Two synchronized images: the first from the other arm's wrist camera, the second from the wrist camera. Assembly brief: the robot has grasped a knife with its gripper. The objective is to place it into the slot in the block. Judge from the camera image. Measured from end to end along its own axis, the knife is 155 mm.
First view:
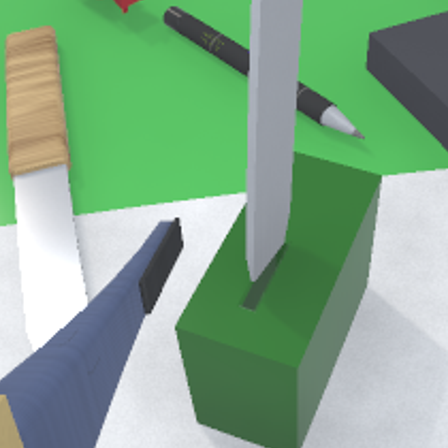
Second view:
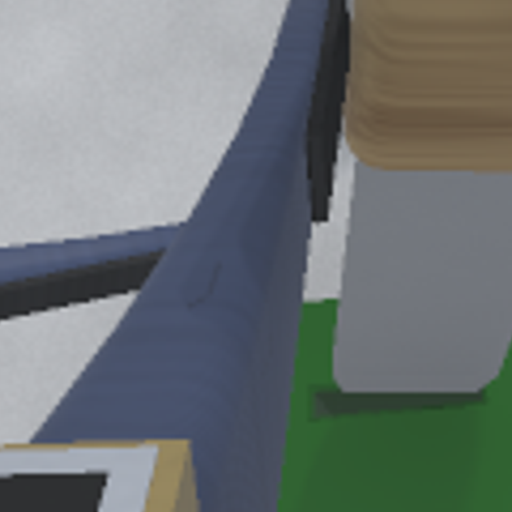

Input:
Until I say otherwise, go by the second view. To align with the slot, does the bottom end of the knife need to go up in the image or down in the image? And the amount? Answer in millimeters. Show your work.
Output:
Tip at (409, 388), slot at (396, 394)
Gap along the axis ≈ 1.7 mm
Pushed straight in, it lands at (411, 392)
Its miss has a component of 1.6 px up in the image
Scale that way ≈ 8.62 px/mm
Offset = 1.6 / 8.62 = 0.2 mm
Answer: 0.2 mm down

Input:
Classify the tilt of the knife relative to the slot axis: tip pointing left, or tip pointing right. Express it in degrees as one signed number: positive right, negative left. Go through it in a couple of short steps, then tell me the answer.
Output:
Tip at (409, 388)
50 mm back along its center line: (450, 225)
If it were straight, that would be at (329, 256)
The difference has a component of 118.9 px right
At about 11.1 px/mm, that's 118.9 / 11.1 = 10.7 mm
Its rear end leans asin(10.7 / 50) = 12° that way, so its tip points left
Answer: -12

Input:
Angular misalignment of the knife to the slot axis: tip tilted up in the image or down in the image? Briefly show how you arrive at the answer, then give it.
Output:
Tip at (409, 388)
50 mm back along its center line: (450, 225)
If it were straight, that would be at (329, 256)
The difference has a component of 30.5 px up in the image
At about 10.7 px/mm, that's 30.5 / 10.7 = 2.9 mm
Its rear end leans asin(2.9 / 50) = 3° that way, so its tip points down in the image
Answer: down

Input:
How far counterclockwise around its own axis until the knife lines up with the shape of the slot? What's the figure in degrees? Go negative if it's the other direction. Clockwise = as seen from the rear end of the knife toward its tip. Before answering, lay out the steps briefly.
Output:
Across its tip, its midline runs from (343, 388) to (475, 389)
Matched to the slot, that would run from (343, 391) to (475, 386)
So it's rolled about 3° clockwise
Answer: 3

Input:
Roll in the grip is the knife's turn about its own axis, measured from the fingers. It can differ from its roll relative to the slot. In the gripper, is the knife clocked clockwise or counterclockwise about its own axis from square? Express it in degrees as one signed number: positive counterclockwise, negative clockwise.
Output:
0

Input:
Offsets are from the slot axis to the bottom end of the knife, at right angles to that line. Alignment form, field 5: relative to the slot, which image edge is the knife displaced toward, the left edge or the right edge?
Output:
Right edge

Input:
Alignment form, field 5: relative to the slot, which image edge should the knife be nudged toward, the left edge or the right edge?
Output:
Left edge
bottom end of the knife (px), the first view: (267, 261)
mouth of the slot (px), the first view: (265, 272)
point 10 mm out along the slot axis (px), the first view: (264, 242)
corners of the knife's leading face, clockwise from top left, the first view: (280, 241), (284, 242), (254, 282), (250, 280)
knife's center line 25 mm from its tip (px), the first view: (271, 162)
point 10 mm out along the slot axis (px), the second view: (382, 373)
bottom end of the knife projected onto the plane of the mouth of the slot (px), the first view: (268, 266)
